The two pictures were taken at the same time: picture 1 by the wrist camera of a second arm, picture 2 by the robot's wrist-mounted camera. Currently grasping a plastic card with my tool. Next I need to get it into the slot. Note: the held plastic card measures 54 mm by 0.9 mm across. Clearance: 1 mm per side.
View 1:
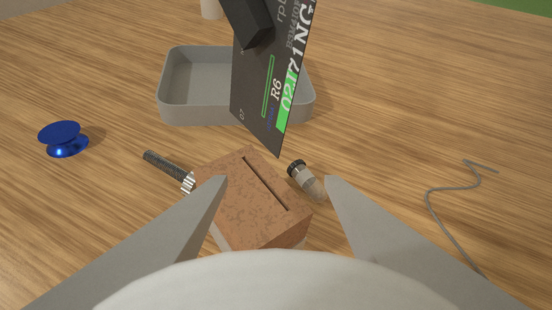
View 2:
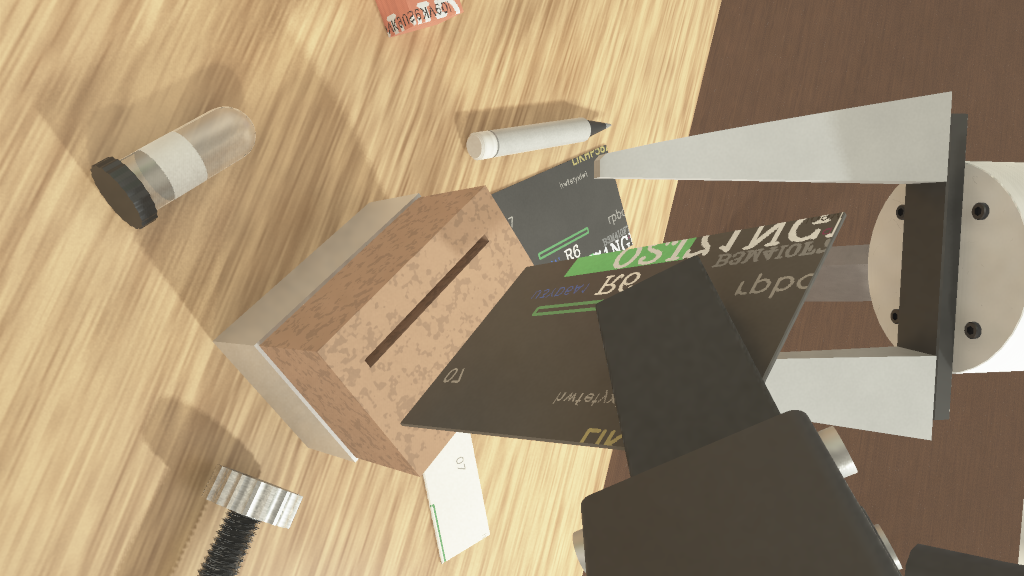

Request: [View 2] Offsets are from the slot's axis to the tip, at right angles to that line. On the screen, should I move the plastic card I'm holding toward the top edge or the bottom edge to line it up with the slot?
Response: top
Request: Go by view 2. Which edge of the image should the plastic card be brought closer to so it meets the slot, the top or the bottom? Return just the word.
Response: top
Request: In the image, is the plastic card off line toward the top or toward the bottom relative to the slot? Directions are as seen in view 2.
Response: Toward the bottom
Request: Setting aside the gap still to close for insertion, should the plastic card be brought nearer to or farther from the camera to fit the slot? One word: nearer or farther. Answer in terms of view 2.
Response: farther
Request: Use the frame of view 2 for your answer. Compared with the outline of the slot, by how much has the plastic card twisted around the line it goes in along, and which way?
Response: Anticlockwise, 2°.
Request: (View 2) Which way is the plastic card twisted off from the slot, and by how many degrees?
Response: Counterclockwise, 2°
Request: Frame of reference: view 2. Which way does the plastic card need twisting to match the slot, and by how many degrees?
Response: Clockwise, 2°
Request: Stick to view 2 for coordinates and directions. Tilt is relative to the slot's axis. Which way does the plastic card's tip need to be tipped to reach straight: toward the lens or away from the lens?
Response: Toward the lens, by 3°.
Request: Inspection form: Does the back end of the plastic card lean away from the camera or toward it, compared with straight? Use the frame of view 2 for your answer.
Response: The back end leans 3° toward the camera.
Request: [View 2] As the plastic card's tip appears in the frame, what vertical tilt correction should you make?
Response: Tip tilted up
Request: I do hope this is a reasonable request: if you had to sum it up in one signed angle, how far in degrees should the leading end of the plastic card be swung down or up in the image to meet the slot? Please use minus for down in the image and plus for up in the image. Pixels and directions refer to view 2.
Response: +4°
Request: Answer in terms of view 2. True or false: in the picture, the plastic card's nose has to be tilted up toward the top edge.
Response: True
